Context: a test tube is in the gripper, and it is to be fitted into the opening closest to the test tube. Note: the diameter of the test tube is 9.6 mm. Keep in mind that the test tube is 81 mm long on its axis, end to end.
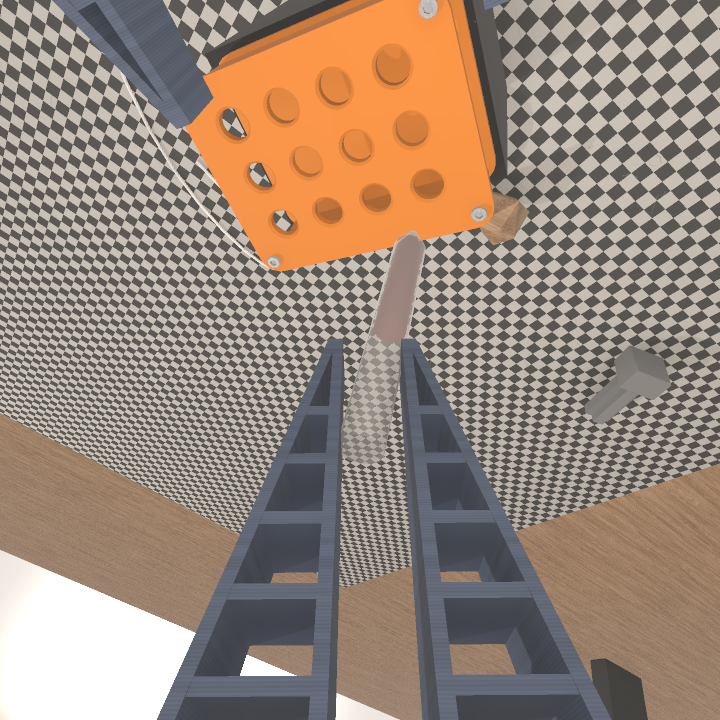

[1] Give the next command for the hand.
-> Move the test tube 1.1 mm right and 3.5 mm closer to the camera. Then push it straight in.
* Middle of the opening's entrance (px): (428, 186)
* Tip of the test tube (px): (413, 234)
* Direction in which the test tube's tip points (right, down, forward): [0.20, -0.68, 0.71]
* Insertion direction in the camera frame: [0.20, -0.68, 0.71]
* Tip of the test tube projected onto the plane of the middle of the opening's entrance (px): (422, 194)
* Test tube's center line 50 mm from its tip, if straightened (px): (386, 342)
